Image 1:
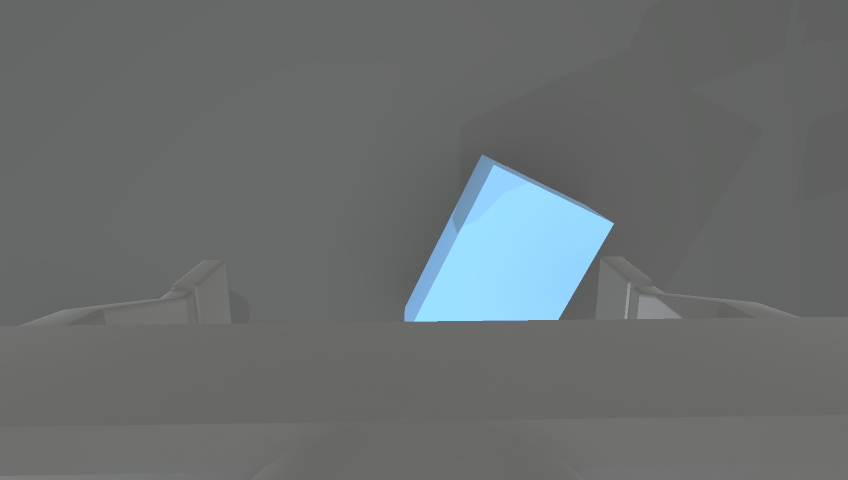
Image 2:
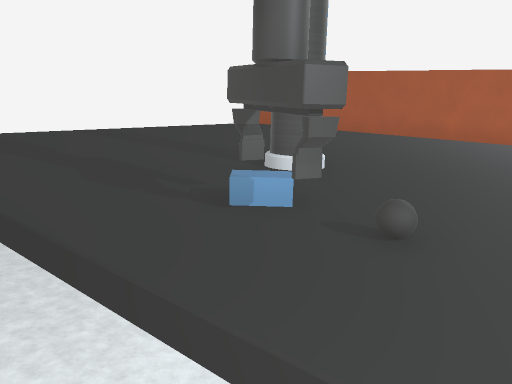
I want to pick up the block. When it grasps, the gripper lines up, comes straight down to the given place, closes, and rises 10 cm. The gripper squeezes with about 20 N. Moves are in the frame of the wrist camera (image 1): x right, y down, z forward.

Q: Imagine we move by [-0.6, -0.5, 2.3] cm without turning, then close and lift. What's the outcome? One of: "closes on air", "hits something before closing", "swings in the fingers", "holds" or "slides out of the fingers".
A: hits something before closing
